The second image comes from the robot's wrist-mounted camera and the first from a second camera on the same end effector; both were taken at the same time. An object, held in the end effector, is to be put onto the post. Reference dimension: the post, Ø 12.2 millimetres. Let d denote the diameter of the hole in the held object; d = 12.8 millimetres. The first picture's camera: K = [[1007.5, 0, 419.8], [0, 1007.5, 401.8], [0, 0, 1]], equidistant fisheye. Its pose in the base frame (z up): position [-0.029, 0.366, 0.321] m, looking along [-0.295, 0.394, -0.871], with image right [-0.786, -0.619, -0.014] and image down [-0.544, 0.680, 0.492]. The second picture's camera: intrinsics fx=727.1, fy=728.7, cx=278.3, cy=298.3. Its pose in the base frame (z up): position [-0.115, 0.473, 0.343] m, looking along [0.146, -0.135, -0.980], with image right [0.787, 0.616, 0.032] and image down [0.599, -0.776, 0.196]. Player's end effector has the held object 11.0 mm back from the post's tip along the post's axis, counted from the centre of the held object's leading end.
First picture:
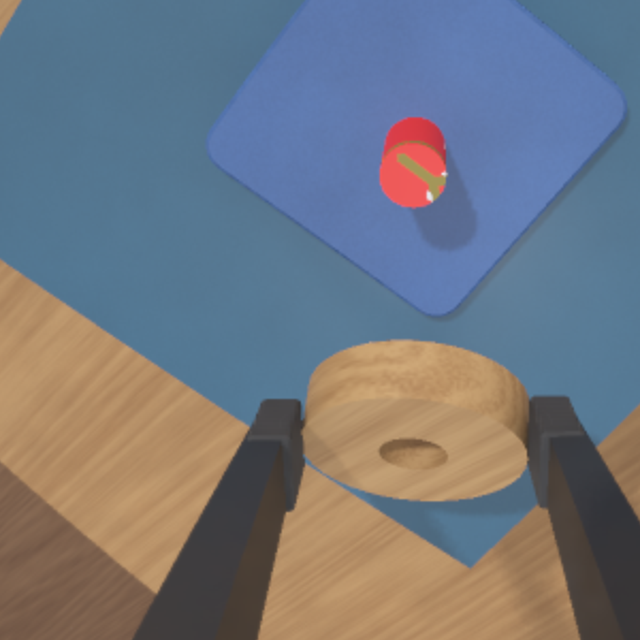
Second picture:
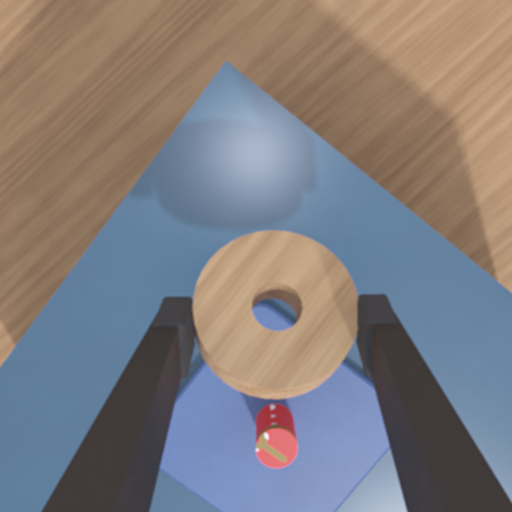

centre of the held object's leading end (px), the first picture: [418, 399]
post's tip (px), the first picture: [412, 175]
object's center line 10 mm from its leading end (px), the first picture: [414, 446]
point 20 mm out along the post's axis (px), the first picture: [410, 210]
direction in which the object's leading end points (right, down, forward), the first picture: [0.09, -0.87, 0.49]
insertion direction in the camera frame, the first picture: [0.01, -0.49, 0.87]
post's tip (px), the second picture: [276, 448]
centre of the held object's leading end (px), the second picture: [272, 321]
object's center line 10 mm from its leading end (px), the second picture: [276, 308]
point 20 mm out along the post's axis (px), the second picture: [278, 478]
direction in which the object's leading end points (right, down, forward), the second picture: [-0.10, 0.34, 0.93]
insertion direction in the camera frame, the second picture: [-0.03, -0.20, 0.98]
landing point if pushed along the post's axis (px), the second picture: [271, 312]
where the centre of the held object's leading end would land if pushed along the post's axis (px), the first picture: [419, 372]

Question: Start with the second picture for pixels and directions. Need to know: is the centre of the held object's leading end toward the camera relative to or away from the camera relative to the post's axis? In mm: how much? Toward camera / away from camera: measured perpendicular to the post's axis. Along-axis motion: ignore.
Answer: toward, 40.6 mm

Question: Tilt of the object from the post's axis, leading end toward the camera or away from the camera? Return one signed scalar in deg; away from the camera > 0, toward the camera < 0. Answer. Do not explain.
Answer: 30.9

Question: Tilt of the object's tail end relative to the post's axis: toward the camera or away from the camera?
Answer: toward

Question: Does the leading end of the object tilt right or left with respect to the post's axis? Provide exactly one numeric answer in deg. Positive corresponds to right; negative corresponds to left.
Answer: -6.6

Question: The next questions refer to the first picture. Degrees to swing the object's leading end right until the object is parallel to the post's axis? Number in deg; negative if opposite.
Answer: -3.0
